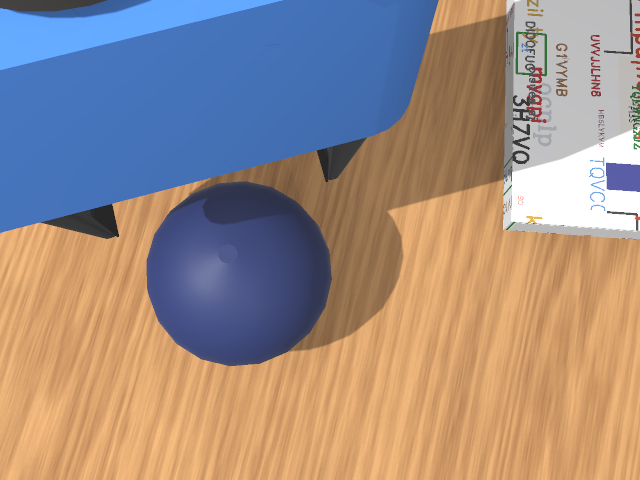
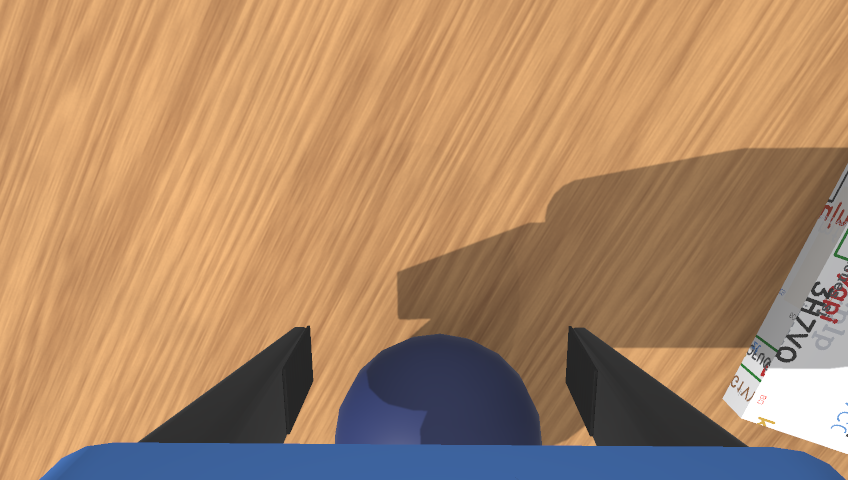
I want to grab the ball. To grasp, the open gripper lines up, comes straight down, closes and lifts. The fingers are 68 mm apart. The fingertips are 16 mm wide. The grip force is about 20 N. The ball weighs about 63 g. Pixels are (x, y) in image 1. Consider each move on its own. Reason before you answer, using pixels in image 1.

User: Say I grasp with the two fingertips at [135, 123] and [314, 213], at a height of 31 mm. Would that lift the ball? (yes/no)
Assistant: Way in: a finger hits the ball at [302, 222].
Answer: no

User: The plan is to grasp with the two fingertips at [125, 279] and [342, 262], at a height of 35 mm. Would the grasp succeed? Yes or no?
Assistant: Way in: clear.
The fingers overlap it by 24 mm from their tips.
Width at the pads: 56 mm
Once gripped, the pads press on it about 10° from head-on.
Weight: about 63 g
Center of mass: [240, 273], 1 mm horizontally from the middle of where it's gripped
The pads can hold that.
Answer: Yes

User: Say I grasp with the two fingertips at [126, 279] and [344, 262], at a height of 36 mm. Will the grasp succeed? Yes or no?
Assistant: Way in: clear.
The fingers overlap it by 23 mm from their tips.
Width at the pads: 55 mm
Once gripped, the pads press on it about 10° from head-on.
Weight: about 63 g
Center of mass: [240, 273], 1 mm horizontally from the middle of where it's gripped
The pads can hold that.
Answer: Yes

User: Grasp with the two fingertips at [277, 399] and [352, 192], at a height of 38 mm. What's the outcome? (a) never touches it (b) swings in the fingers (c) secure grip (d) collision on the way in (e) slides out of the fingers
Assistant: Way in: clear.
The fingers overlap it by 15 mm from their tips.
They meet a corner or a slope.
That's too steep for friction to hold.
Answer: e

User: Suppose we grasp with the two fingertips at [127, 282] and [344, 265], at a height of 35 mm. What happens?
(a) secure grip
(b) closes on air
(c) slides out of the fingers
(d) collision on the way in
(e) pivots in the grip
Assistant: Way in: clear.
The fingers overlap it by 23 mm from their tips.
Width at the pads: 56 mm
Once gripped, the pads press on it about 10° from head-on.
Weight: about 63 g
Center of mass: [240, 273], 1 mm horizontally from the middle of where it's gripped
The pads can hold that.
Answer: a
